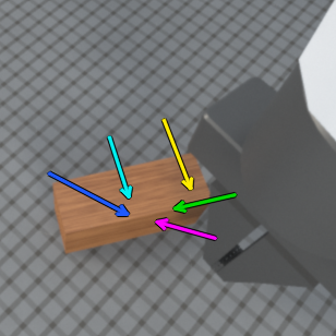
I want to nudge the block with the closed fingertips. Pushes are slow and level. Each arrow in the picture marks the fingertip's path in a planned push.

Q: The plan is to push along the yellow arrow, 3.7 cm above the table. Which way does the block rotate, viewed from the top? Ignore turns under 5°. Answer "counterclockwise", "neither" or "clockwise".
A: clockwise
